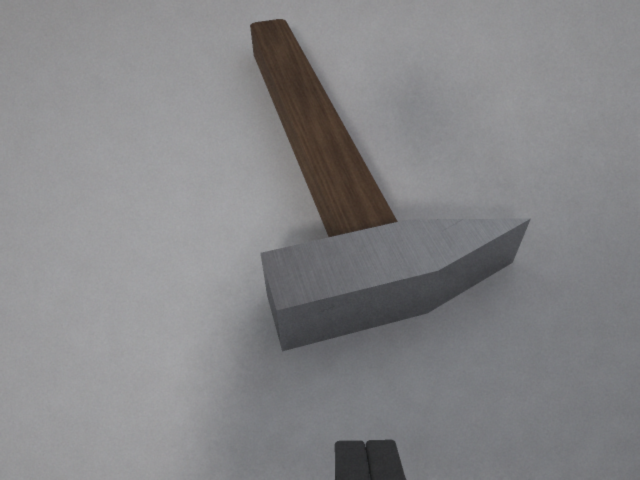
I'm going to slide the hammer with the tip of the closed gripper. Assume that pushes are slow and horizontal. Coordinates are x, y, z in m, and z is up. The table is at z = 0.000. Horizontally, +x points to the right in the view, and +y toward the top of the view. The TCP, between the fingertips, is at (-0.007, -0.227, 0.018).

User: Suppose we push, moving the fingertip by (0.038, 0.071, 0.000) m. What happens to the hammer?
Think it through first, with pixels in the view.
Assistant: The push goes from (365, 456) to (463, 246).
In the view, it goes mostly up.
The center of mass is at (366, 252). Projected to the push's height, it's at (367, 240).
The push's line passes right of the center of mass.
Pushing up, right of the center of mass, turns it counterclockwise.
Answer: It slides, and turns counterclockwise by about 20° (seen from above).
